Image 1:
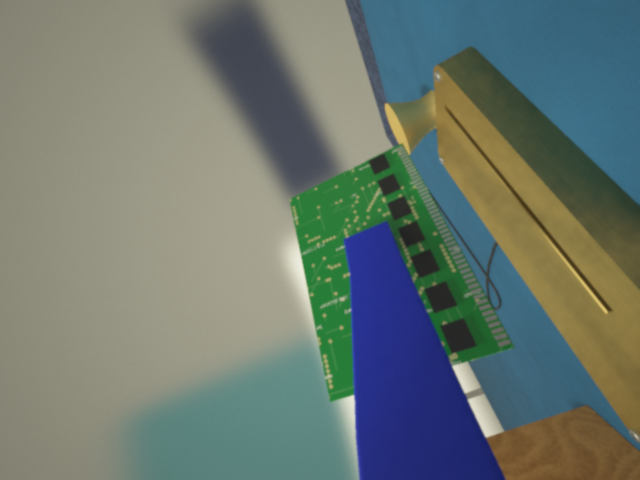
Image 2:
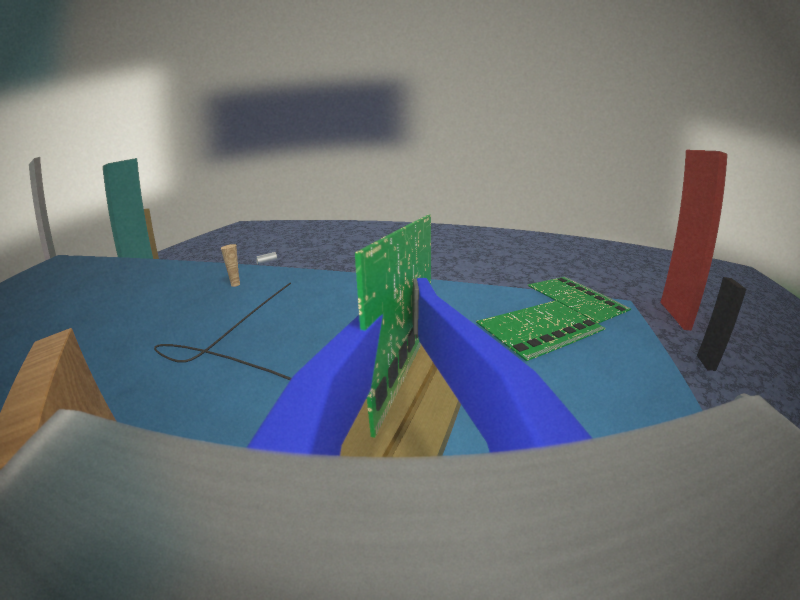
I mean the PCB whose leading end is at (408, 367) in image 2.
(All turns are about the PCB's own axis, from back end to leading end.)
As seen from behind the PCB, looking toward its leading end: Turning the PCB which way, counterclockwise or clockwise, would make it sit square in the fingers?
Counterclockwise

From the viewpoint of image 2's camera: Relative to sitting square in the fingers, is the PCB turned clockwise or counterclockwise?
Clockwise

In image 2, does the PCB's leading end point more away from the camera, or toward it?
Away

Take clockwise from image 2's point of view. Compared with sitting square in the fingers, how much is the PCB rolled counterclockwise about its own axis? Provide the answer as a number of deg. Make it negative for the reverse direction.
-17

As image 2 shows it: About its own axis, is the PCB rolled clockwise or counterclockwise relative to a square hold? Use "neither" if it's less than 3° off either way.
Clockwise
